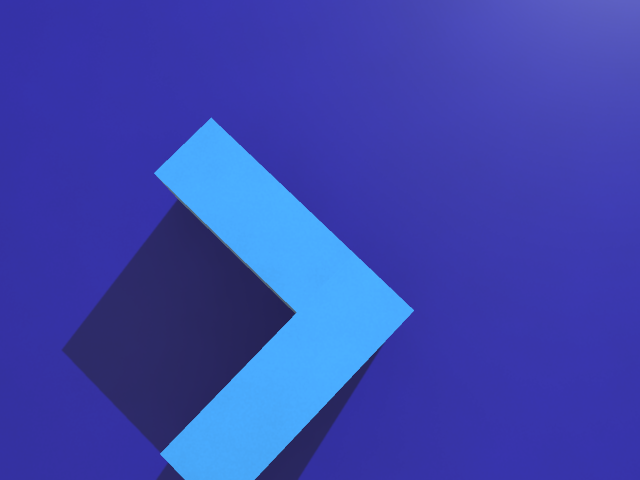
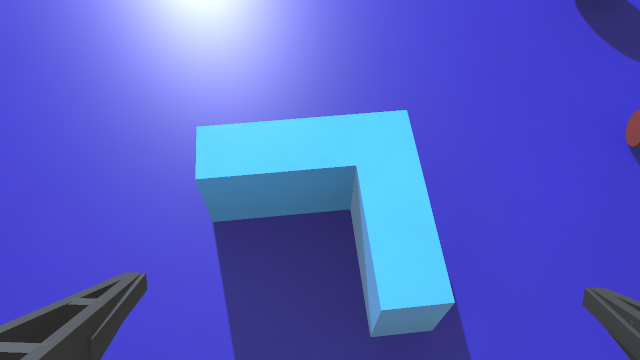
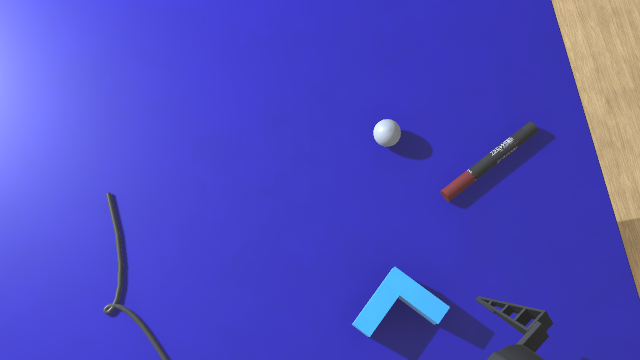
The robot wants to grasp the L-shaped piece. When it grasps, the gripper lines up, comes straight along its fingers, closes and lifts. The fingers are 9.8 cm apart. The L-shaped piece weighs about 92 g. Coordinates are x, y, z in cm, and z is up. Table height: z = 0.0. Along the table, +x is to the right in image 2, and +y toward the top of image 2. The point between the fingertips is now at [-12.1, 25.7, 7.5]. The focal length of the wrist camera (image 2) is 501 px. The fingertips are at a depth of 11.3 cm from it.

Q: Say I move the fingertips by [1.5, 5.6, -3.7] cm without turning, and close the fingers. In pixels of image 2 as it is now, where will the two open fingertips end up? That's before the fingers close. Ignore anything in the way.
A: [249, 160] and [533, 169]

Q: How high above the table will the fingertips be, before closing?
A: 3.8 cm

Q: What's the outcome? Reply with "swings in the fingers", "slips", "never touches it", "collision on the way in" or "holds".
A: never touches it

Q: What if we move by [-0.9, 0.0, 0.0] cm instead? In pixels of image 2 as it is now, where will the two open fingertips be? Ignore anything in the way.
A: [105, 281] and [541, 295]

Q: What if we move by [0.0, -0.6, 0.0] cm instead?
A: [141, 310] and [590, 325]

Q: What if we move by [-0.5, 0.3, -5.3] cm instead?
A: [181, 327] and [488, 338]

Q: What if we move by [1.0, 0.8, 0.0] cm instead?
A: [196, 247] and [616, 260]

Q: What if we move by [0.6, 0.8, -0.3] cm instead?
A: [181, 252] and [593, 266]
